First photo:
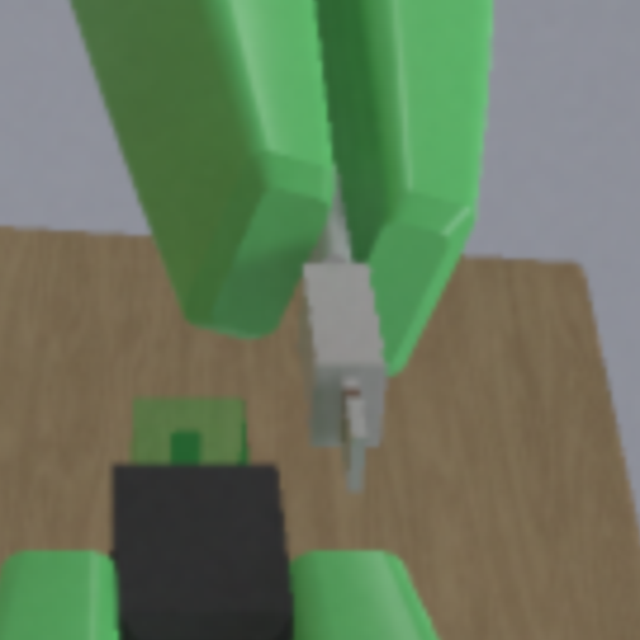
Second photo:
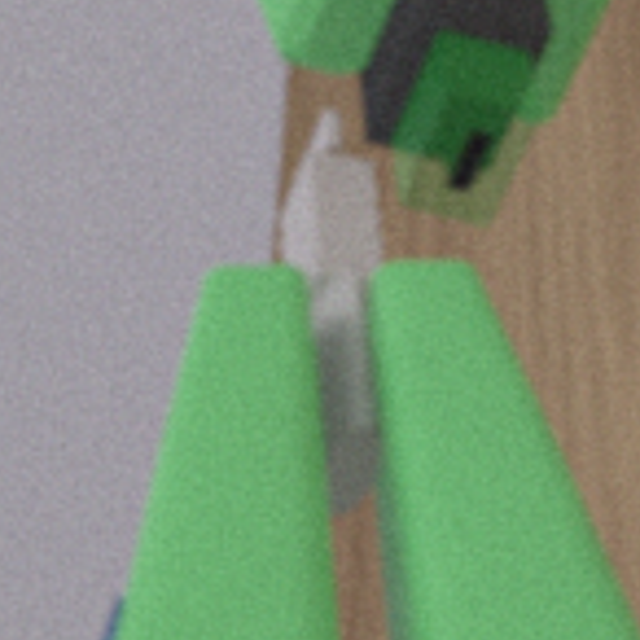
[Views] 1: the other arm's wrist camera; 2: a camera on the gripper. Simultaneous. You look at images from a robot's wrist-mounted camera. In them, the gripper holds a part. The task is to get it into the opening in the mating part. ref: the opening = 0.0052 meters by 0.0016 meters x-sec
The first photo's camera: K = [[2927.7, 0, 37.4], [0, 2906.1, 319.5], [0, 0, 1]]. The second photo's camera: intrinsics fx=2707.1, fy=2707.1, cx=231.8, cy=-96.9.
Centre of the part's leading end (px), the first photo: (357,465)
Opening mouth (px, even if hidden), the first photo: (185,465)
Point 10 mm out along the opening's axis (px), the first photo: (179,375)
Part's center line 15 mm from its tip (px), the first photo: (337,334)
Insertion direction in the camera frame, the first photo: [0.00, 0.56, -0.83]
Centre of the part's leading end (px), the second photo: (321,135)
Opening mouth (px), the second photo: (470,161)
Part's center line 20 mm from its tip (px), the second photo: (336,323)
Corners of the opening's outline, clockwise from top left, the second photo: (472,130), (493,135), (467,191), (447,186)
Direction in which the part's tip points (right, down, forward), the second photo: [-0.02, -0.53, 0.85]
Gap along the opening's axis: 0.6 mm
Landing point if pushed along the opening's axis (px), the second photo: (321,130)
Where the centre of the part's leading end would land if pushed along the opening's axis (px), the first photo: (358,471)
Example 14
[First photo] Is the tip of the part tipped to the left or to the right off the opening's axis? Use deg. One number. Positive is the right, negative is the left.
0
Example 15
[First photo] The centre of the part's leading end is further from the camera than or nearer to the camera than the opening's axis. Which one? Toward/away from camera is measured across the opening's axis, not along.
Further
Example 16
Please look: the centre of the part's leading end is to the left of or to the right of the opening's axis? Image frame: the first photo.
Right
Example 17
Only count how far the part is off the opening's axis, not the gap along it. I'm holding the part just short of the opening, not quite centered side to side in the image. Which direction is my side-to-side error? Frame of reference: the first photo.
Rightward.
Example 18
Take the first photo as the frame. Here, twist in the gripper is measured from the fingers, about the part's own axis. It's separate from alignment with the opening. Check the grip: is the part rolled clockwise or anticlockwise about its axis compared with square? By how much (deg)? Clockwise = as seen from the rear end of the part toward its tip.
17° clockwise
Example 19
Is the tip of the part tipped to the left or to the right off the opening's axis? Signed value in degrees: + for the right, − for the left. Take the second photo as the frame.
0
